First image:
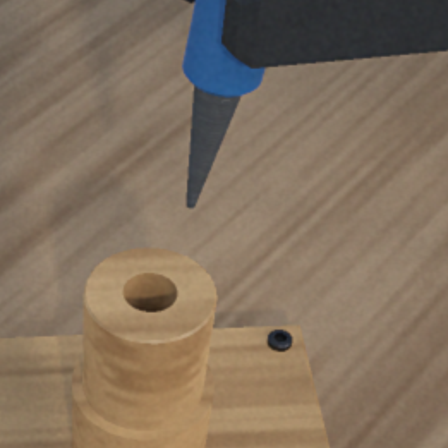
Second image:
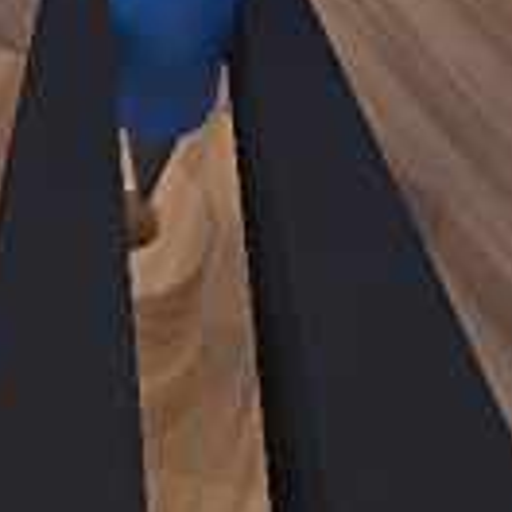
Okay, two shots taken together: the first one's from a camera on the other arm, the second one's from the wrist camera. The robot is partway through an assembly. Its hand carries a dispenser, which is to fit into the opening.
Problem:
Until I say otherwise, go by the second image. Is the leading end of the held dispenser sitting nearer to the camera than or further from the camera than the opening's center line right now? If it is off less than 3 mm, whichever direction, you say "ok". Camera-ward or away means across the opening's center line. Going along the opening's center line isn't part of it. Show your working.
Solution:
The second image: lower end at (144, 197), opening at (124, 220)
The first image: lower end at (190, 205), opening at (150, 292)
Let g be the gap along the axis, d the offset away from the second image's camera, and s the offset to the right in the second image
s ≈ 1.9 mm
In the second image it looks 2.8 mm out along the axis: 0.53 g + 0.85 d - 0.01 s = 2.8
In the first image it looks 13.7 mm out along the axis: 0.71 g - 0.26 d + 0.66 s = 13.7
Solving: g = 15.3 mm, d = -6.2 mm
So: nearer
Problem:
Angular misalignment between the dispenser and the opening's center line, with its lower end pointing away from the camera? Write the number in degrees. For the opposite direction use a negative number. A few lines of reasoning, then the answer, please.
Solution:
If it were straight, the dispenser would be seen about 33° from end-on
It's seen about 27° from end-on
Its back end leans 33 - 27 = 6° nearer to the camera, so its lower end points further from the camera
So: 6
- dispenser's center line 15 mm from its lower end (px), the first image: (210, 122)
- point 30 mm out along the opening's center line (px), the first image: (162, 141)
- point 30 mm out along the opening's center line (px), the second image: (140, 70)
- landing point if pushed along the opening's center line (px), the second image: (135, 265)
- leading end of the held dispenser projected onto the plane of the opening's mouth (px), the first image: (182, 276)
